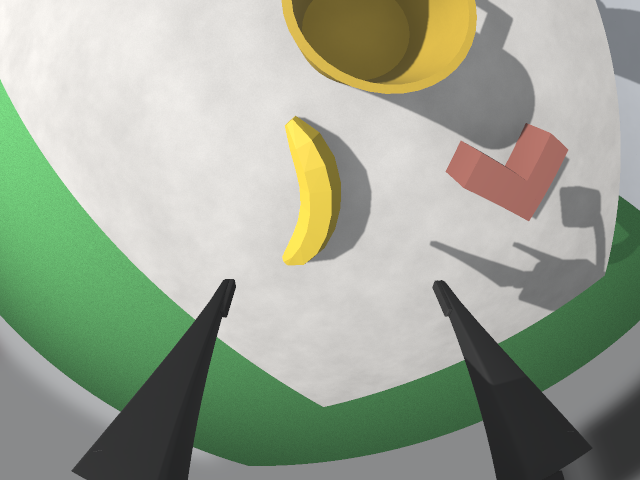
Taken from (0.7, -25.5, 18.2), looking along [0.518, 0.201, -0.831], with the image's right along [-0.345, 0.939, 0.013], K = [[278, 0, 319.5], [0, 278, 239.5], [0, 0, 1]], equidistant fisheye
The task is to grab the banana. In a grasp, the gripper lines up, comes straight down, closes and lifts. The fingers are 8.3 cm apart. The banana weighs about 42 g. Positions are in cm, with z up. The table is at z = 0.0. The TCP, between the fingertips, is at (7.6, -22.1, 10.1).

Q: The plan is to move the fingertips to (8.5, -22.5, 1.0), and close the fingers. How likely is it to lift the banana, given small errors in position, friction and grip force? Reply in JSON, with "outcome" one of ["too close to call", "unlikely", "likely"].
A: {"outcome": "too close to call"}
